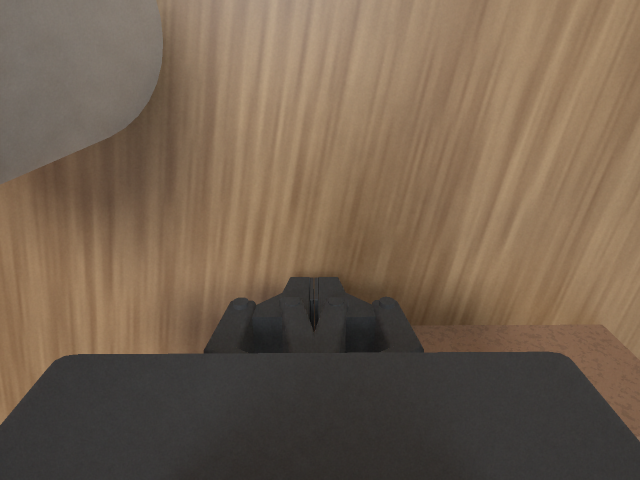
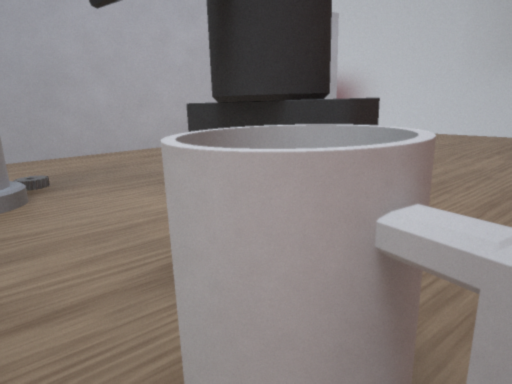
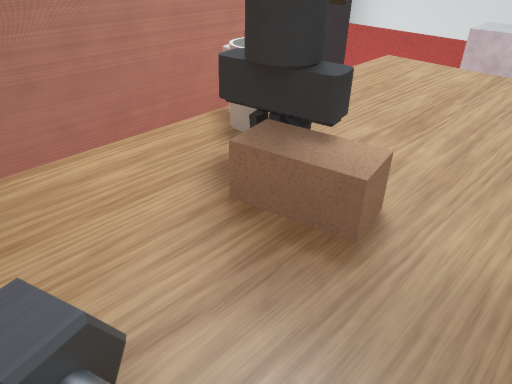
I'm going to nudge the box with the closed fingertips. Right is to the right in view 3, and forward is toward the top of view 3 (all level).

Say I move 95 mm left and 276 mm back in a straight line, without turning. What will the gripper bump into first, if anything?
The box
